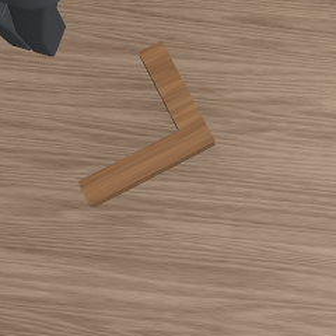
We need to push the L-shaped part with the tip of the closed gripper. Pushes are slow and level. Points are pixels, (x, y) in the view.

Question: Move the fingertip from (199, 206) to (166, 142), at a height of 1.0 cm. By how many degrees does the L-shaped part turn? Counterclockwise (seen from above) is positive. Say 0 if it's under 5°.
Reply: 0
